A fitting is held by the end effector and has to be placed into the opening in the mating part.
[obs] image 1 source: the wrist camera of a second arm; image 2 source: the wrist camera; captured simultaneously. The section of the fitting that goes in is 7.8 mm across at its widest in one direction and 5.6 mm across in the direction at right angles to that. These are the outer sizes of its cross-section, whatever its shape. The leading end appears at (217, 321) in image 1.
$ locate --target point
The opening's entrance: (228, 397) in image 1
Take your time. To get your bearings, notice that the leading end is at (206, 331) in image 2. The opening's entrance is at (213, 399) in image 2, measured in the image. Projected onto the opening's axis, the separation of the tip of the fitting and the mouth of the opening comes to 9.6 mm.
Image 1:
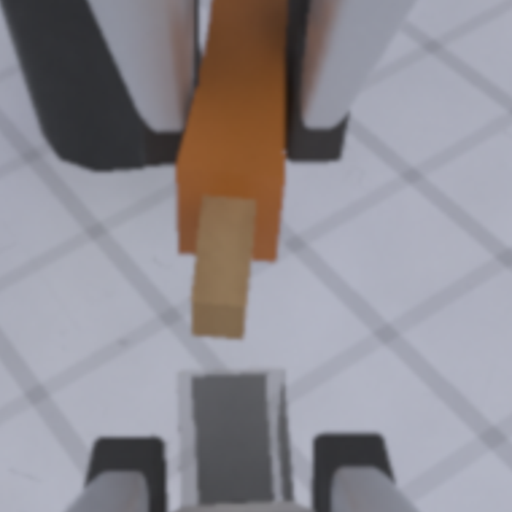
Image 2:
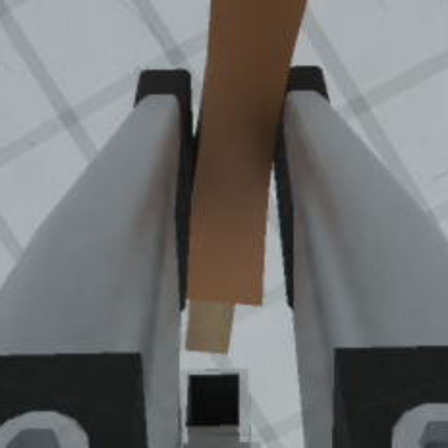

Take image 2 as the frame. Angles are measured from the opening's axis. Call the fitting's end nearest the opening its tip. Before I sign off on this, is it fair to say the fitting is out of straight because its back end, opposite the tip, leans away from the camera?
No
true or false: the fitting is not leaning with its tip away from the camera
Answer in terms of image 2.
false
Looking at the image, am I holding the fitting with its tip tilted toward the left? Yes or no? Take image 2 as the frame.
Yes
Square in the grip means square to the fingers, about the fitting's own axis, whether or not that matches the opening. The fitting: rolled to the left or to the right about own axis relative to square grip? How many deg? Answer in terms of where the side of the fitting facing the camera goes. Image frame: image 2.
0.2° left
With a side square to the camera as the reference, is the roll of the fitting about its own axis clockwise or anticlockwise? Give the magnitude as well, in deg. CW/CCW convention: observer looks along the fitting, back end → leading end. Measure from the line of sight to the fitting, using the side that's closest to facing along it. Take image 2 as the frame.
4.7° anticlockwise
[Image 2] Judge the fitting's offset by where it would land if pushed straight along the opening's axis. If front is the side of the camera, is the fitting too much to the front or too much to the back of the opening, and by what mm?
Too much to the back, 1.8 mm.
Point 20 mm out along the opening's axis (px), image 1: (218, 227)
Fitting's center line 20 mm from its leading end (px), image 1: (235, 158)
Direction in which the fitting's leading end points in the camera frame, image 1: [-0.08, 0.88, -0.46]
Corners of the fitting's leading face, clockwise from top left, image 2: (187, 309), (227, 312), (227, 355), (185, 351)
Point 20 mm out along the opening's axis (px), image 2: (208, 273)
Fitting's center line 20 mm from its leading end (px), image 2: (224, 206)
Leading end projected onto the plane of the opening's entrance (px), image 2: (209, 389)
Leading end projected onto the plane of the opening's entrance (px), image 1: (222, 406)
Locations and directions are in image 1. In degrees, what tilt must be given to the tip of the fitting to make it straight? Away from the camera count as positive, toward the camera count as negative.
-3.1°
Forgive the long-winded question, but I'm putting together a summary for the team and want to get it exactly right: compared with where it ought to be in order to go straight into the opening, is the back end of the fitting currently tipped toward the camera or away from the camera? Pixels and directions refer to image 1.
Toward
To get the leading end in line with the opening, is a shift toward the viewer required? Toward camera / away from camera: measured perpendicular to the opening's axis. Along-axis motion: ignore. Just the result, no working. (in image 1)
Yes
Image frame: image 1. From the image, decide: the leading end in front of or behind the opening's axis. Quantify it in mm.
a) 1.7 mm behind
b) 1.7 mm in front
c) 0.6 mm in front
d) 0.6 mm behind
a
